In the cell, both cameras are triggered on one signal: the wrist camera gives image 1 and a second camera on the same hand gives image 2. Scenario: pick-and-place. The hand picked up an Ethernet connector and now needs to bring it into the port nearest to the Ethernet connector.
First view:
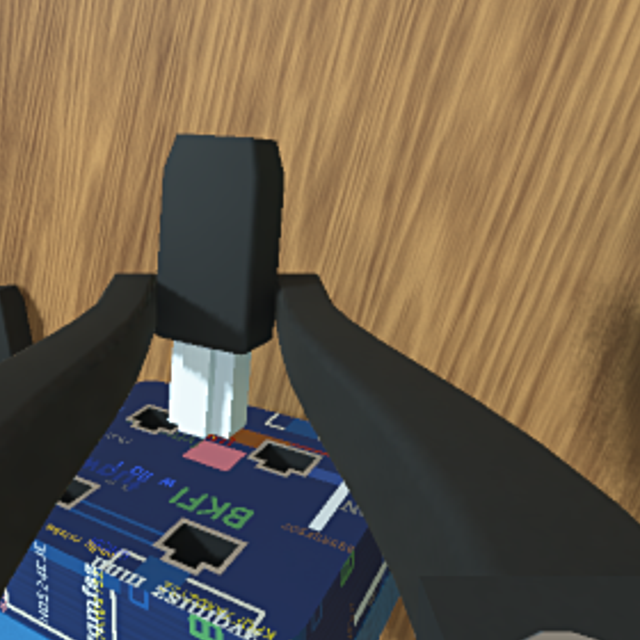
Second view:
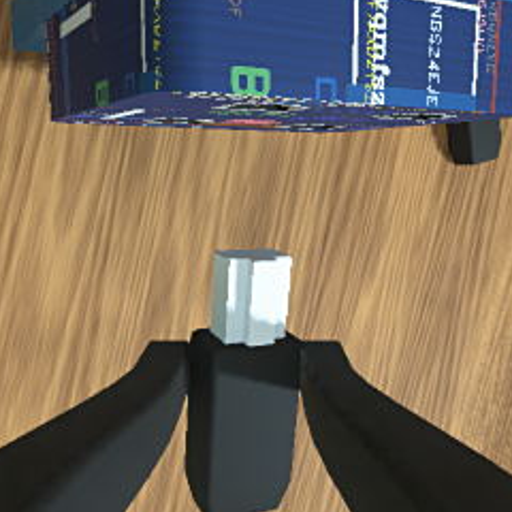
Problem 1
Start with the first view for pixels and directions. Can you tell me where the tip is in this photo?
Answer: [207, 424]
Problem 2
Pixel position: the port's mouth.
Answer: [200, 544]
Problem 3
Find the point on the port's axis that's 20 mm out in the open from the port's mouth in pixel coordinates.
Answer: [199, 442]
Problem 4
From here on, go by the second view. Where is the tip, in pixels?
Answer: [252, 253]
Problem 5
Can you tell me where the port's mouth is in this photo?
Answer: [261, 107]
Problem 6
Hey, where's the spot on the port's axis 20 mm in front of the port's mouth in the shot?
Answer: [261, 225]
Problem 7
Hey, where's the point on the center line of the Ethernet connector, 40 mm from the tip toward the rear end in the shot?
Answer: [238, 459]
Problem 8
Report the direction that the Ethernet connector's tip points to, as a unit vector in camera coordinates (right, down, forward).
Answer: [0.07, -0.97, -0.25]
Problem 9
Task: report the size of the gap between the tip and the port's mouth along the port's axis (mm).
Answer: 25 mm
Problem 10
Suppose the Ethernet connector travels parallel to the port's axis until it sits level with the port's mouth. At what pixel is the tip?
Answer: [252, 106]
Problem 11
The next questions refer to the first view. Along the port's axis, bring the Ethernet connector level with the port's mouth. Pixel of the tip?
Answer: [208, 553]
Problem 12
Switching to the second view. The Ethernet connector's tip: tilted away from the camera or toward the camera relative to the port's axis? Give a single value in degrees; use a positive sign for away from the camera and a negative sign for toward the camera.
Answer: -5
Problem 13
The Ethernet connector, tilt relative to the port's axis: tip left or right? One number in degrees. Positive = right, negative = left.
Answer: 4
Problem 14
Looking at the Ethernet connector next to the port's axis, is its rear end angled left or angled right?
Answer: Left
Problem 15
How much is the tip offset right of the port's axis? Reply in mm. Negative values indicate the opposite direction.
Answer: -1
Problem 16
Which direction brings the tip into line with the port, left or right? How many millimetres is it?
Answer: Right, 1 mm
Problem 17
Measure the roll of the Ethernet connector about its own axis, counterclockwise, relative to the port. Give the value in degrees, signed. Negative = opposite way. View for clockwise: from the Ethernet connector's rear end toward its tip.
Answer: 4
